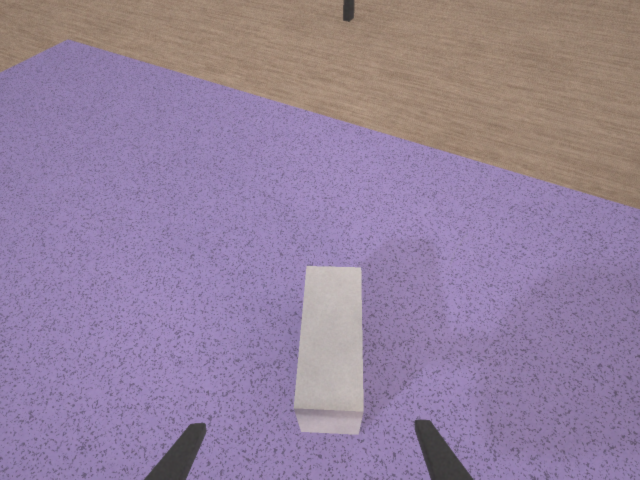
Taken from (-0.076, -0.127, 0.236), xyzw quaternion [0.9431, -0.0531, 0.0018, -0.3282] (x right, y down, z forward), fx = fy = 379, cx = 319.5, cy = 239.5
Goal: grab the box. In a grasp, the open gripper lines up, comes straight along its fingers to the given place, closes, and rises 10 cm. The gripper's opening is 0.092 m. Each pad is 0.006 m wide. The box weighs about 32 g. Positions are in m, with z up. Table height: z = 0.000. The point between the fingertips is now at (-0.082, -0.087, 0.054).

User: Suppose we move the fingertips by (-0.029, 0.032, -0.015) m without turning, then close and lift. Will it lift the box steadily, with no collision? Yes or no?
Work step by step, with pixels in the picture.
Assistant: Open fingertips: (164, 374) and (339, 371)
Their height above the table: 0.039 m
Way in: a finger hits the box at (342, 396).
Answer: No

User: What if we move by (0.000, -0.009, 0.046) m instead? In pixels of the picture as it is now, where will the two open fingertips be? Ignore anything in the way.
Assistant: (166, 424) and (444, 420)

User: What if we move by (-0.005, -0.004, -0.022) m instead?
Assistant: (207, 448) and (399, 445)
